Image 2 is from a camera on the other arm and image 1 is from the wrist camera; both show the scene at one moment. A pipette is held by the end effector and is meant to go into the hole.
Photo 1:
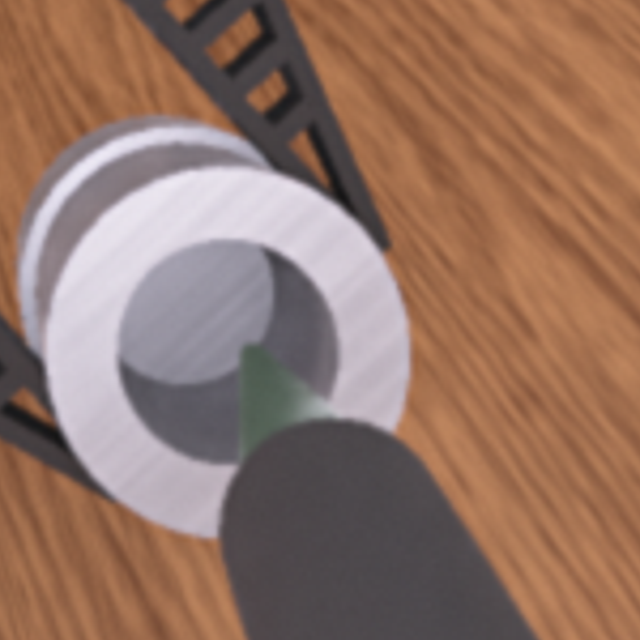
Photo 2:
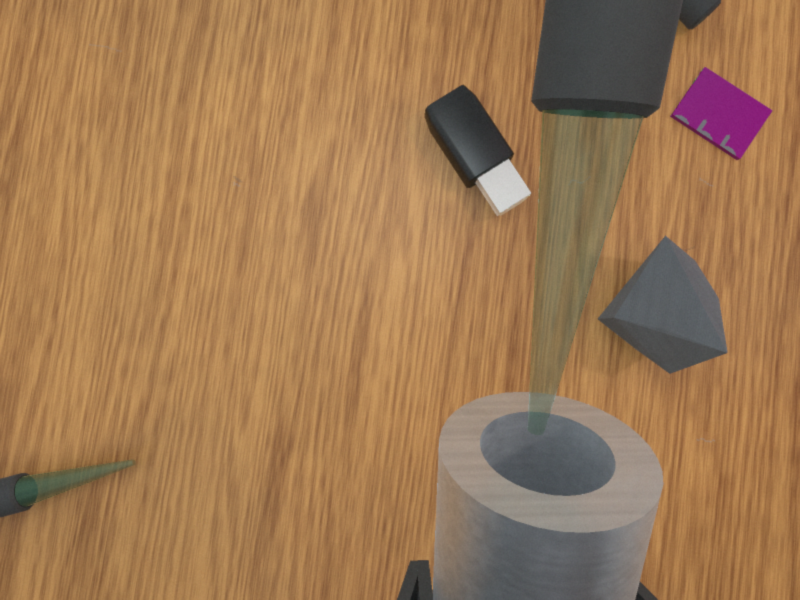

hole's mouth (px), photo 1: [227, 351]
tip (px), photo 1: [252, 356]
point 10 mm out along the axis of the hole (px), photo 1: [242, 370]
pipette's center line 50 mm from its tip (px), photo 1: [353, 575]
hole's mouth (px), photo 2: [545, 448]
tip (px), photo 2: [535, 430]
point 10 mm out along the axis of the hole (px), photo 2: [554, 385]
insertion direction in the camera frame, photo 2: [-0.01, 0.93, 0.37]
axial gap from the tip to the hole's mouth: 2 mm
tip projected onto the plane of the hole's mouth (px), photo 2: [534, 443]
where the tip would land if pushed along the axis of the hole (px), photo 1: [249, 352]
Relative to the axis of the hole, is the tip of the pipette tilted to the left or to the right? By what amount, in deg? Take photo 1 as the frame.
0 degrees
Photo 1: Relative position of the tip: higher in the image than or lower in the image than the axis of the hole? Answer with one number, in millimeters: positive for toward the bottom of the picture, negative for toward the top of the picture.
0
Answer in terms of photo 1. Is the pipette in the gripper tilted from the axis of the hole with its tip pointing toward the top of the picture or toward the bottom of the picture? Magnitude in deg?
up, 6 degrees
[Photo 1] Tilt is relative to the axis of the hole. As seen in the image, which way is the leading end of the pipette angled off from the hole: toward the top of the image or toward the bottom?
top
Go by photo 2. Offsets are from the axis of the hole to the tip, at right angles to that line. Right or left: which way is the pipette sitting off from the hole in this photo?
left
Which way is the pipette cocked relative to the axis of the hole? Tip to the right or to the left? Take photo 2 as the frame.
left
